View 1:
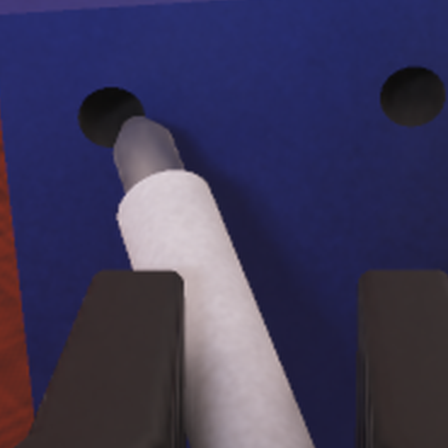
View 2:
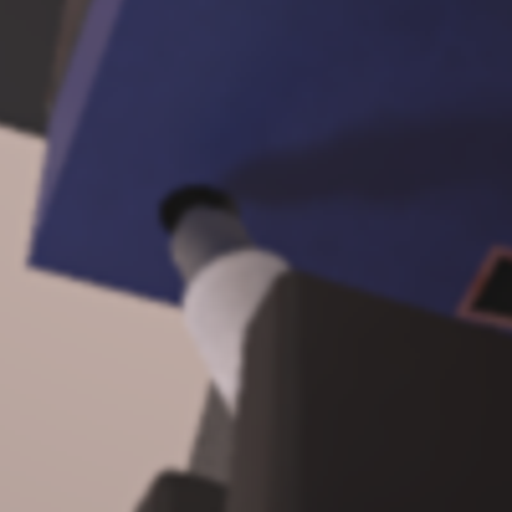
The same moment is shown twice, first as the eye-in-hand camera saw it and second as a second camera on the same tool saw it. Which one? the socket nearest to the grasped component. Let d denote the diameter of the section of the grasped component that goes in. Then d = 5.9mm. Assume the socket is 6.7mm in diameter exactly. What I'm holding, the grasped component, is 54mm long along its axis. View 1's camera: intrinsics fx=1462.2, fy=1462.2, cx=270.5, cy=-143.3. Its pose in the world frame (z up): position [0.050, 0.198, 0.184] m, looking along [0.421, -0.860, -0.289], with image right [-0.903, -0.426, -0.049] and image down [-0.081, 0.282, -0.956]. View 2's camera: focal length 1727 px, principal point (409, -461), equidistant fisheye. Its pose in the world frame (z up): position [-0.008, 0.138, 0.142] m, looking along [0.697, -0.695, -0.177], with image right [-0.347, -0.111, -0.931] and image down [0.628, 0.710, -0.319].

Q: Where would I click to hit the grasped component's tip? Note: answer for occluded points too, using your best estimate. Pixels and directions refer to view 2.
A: (197, 222)

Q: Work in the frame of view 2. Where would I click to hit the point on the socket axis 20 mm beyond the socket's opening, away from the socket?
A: (190, 392)

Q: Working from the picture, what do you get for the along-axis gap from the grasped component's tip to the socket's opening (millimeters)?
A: 4.0 mm

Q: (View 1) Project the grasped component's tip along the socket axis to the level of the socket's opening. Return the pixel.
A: (137, 109)

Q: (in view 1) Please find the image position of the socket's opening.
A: (111, 117)

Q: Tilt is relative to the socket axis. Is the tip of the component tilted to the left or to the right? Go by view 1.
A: The tip is tilted to the left.

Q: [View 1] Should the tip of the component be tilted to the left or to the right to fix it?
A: The tip should be tilted to the right.

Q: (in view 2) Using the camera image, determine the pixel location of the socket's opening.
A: (199, 214)

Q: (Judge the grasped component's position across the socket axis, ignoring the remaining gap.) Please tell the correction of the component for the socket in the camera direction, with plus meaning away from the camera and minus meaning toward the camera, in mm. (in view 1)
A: +1.2 mm

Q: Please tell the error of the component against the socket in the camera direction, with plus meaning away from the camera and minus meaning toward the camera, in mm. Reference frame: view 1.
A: -1.2 mm

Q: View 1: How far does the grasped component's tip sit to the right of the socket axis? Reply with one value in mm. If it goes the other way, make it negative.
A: 2.4

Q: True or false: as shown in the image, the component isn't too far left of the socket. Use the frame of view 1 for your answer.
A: True

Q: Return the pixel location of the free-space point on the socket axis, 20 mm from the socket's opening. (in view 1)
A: (100, 223)

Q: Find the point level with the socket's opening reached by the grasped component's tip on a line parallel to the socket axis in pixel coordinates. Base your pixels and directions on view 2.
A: (199, 190)

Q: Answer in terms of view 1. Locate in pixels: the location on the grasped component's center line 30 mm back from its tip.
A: (222, 366)

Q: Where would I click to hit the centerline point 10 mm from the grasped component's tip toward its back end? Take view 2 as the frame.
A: (235, 290)

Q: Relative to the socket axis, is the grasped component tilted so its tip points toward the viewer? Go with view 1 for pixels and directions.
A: Yes

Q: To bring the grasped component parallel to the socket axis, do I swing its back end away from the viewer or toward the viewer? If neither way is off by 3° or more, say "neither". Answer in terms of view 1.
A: Toward

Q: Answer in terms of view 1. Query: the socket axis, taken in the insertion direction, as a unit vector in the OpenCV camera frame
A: [-0.05, -0.29, 0.96]

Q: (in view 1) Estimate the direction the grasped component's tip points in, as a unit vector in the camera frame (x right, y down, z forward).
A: [-0.31, -0.49, 0.82]

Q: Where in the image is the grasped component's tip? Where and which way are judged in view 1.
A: (135, 127)
